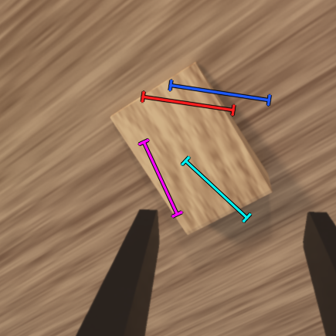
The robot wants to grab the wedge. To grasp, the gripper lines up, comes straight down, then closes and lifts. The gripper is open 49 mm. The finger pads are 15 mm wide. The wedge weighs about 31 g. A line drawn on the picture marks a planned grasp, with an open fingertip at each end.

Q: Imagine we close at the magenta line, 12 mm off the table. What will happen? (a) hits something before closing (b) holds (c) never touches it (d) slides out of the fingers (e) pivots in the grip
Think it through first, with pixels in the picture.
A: Open fingertips: (143, 142) and (177, 214)
Way in: a finger hits the wedge at (188, 225).
Answer: a
